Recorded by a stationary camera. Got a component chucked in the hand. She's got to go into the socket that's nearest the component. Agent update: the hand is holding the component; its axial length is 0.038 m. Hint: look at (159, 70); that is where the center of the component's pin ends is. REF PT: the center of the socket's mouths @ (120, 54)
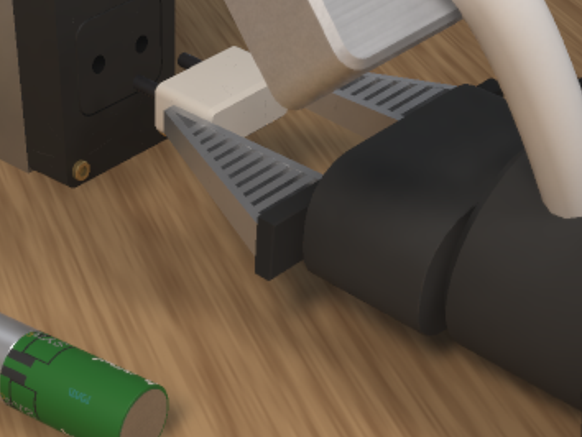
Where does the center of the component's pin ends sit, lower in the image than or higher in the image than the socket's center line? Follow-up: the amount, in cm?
lower, 0.01 cm
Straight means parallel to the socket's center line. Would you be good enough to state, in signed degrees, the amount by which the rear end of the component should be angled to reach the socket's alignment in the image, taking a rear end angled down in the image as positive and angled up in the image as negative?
-3°
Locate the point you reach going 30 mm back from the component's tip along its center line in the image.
(230, 104)
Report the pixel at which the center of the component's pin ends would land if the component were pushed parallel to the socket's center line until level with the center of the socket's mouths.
(120, 54)
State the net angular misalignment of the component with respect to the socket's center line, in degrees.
3°
